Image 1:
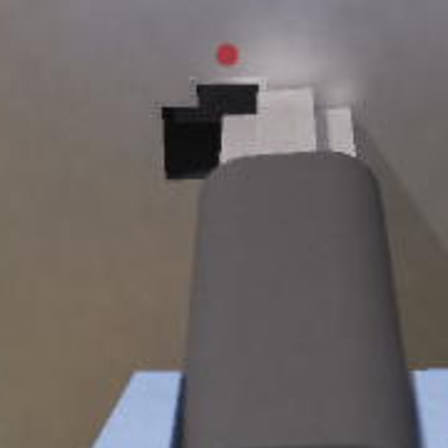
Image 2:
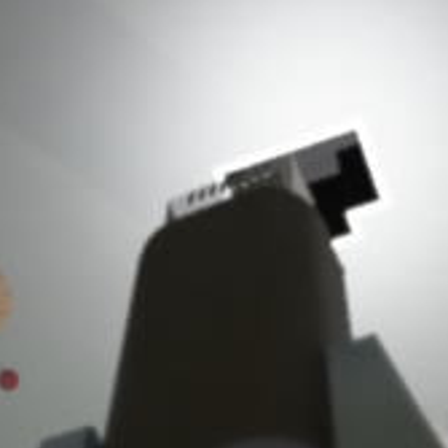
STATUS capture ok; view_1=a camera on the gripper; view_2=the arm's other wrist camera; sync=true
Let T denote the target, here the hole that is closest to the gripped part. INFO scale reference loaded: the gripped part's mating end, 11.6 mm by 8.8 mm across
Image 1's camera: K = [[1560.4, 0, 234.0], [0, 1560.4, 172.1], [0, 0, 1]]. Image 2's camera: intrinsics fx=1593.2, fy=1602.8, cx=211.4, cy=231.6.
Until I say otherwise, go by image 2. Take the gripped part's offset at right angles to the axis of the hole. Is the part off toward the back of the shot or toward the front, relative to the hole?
Toward the back
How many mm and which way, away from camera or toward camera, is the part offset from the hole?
1.4 mm away from the camera.
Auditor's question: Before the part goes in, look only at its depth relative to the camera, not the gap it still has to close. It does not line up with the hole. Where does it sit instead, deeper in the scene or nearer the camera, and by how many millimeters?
Deeper in the scene, 1.4 mm
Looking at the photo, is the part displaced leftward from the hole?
Yes
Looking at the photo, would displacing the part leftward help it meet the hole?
No
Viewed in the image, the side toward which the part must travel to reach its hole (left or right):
Right
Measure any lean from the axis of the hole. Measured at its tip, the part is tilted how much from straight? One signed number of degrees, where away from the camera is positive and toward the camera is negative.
+3°
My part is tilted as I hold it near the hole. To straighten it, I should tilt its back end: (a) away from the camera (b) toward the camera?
a
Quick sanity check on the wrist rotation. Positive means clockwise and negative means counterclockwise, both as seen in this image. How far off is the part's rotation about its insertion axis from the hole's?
-3°
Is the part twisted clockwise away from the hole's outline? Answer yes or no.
No
